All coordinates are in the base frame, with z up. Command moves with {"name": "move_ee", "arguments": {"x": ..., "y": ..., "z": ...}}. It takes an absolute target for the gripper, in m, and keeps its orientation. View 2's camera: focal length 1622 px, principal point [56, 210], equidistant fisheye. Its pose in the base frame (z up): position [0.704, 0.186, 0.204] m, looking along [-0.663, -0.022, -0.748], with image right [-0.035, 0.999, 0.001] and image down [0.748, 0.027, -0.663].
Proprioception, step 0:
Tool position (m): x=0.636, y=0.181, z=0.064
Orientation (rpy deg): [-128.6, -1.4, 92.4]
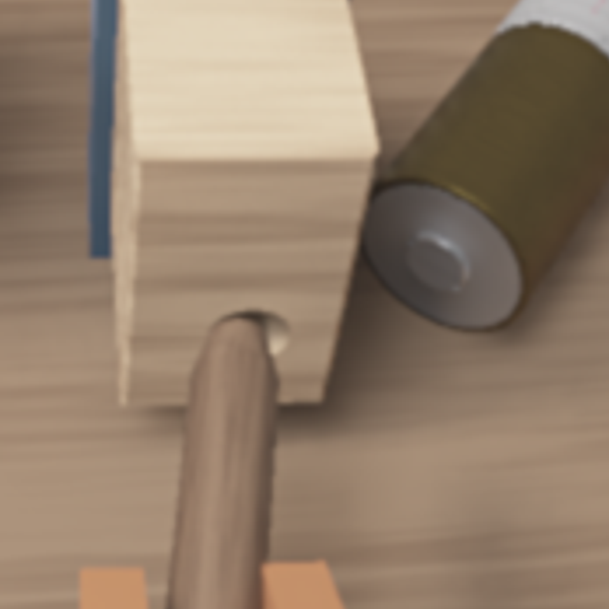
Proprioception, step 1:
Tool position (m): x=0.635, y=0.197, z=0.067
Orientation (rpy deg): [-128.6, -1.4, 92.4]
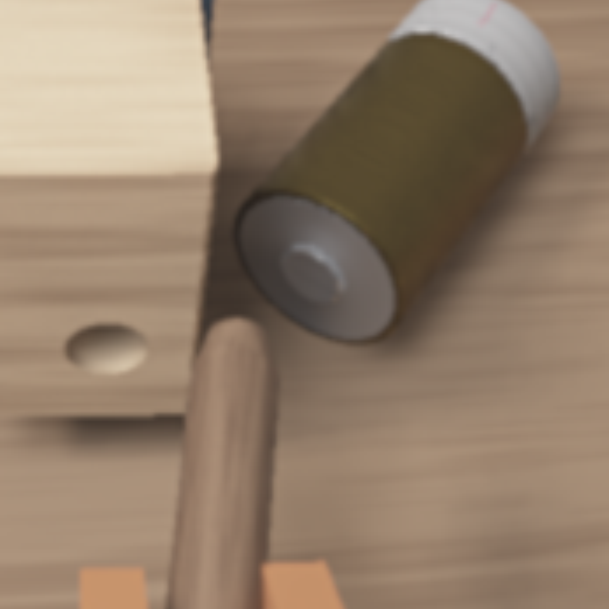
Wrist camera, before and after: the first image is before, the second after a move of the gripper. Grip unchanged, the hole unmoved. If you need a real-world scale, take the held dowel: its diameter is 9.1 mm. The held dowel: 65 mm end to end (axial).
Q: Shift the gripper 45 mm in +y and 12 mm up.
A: {"name": "move_ee", "arguments": {"x": 0.635, "y": 0.242, "z": 0.079}}
